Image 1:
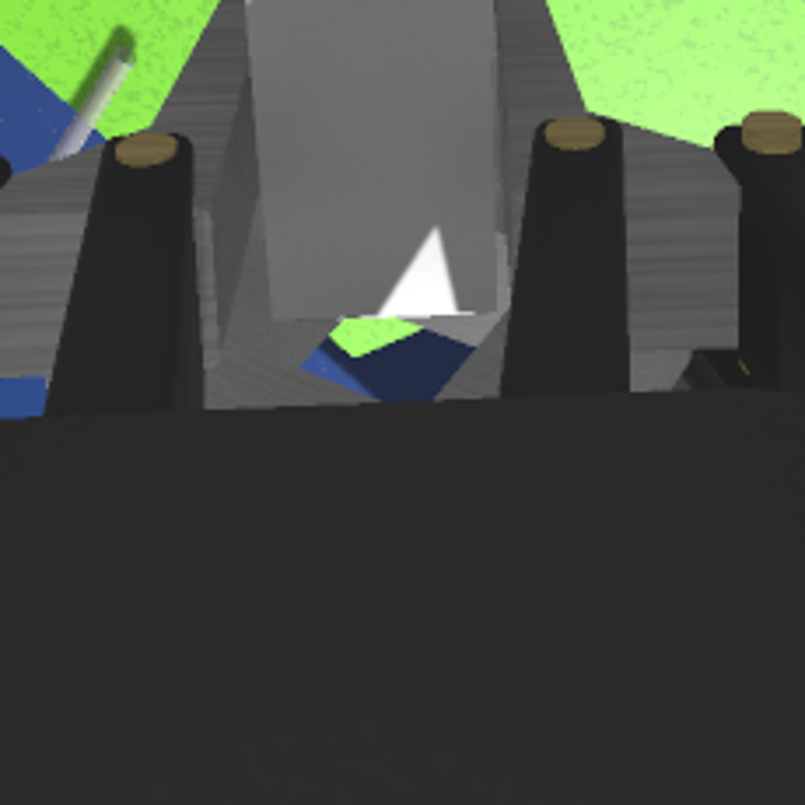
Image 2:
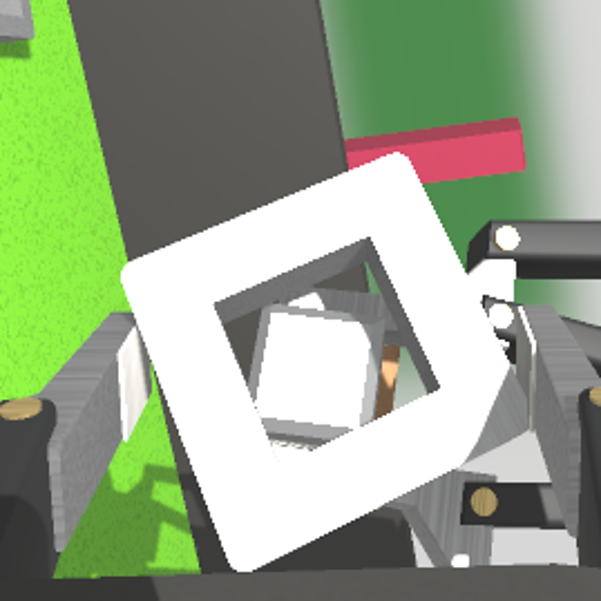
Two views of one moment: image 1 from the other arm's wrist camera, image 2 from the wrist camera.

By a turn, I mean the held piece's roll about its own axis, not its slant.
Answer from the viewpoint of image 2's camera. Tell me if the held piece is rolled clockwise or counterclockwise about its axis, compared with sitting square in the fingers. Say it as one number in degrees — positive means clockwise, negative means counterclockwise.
-24
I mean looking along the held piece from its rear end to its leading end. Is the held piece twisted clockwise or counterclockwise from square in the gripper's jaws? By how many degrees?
counterclockwise, 24°
